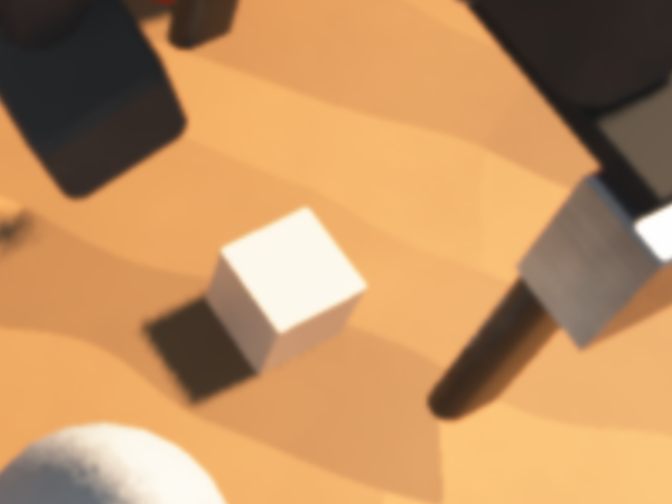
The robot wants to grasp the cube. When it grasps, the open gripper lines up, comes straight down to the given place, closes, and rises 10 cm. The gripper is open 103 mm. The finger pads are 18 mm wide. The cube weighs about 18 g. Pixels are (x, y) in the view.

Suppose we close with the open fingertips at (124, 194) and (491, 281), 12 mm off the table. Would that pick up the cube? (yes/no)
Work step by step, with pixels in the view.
Way in: clear.
The fingers overlap it by 15 mm from their tips.
They meet a corner or a slope.
That's too steep for friction to hold.
Answer: no
